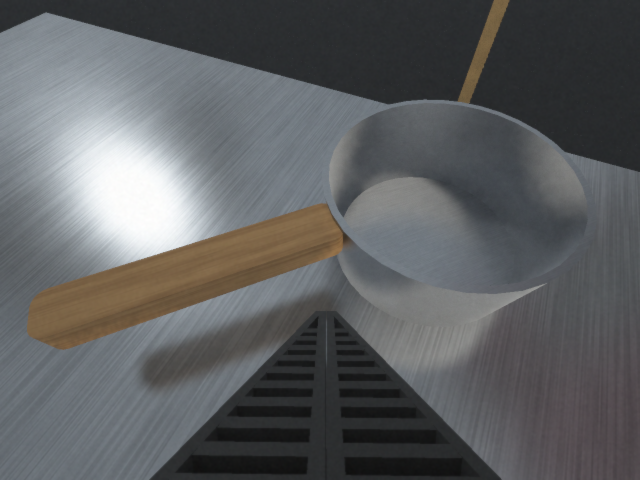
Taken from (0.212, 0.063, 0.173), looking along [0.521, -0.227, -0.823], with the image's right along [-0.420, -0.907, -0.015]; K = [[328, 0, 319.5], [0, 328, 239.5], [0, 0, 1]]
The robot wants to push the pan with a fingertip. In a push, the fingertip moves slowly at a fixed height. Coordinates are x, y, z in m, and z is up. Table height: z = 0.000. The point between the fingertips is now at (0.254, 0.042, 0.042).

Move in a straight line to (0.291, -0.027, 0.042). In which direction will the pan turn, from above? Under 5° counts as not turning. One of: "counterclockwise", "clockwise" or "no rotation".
no rotation

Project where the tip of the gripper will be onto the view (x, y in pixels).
(417, 208)

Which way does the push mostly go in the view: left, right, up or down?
up
